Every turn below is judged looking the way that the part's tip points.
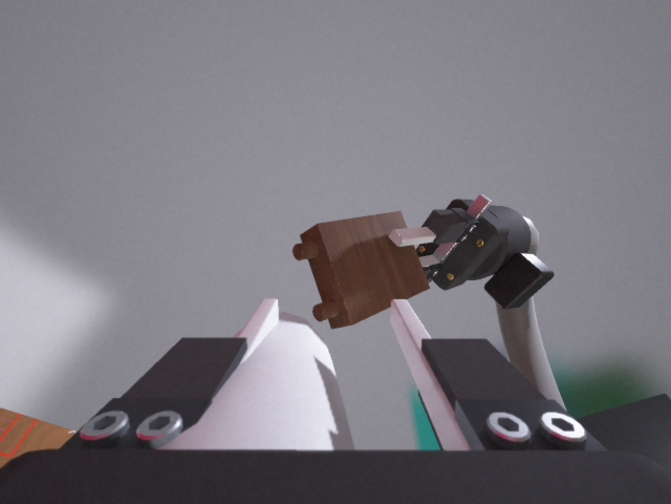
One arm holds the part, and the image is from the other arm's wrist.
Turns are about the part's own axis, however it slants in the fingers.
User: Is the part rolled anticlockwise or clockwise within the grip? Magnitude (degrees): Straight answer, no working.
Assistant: anticlockwise, 30°
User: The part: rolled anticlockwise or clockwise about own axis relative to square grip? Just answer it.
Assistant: anticlockwise
